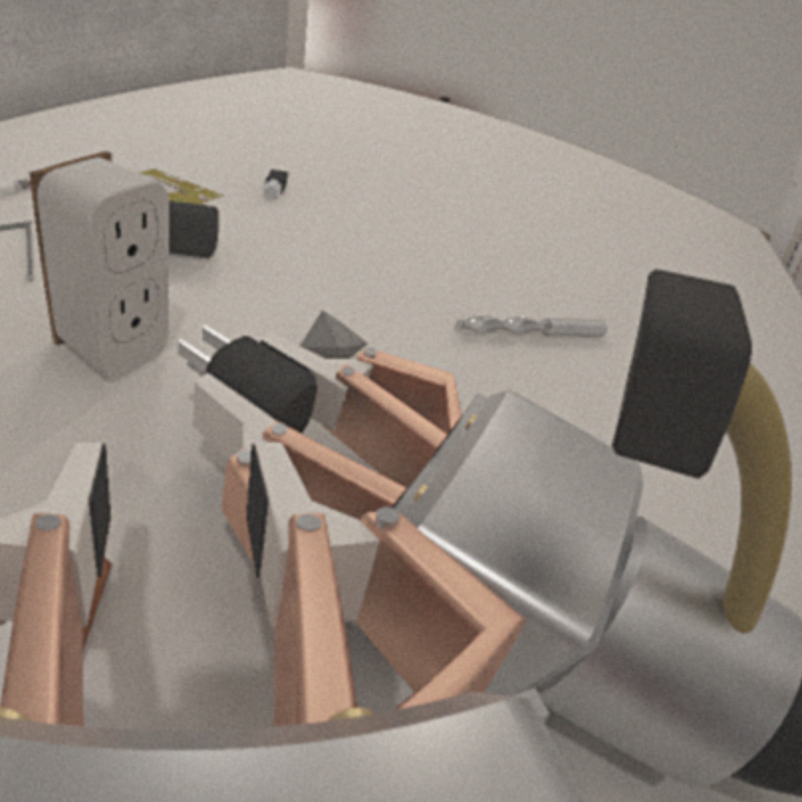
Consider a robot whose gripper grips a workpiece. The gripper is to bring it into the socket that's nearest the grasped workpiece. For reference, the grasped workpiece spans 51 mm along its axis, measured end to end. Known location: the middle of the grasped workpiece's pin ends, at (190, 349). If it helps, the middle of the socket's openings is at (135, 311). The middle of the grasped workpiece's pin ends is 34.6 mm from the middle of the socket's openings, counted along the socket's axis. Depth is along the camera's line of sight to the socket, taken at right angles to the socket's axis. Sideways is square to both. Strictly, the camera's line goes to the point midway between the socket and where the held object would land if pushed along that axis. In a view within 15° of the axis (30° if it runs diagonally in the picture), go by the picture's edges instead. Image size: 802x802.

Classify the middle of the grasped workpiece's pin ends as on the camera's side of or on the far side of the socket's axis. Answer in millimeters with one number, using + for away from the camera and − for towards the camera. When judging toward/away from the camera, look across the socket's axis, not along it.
-0.2
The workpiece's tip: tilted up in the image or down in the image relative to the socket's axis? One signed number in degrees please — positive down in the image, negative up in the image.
0
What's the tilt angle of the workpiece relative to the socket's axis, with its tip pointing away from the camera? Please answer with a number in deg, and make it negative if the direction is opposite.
0
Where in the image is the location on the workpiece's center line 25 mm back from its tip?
(238, 382)
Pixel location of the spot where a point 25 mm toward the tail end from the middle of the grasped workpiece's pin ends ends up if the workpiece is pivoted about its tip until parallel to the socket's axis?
(238, 382)
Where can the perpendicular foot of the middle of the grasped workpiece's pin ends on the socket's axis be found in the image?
(191, 349)
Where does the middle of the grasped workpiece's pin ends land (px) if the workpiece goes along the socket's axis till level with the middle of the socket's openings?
(134, 311)
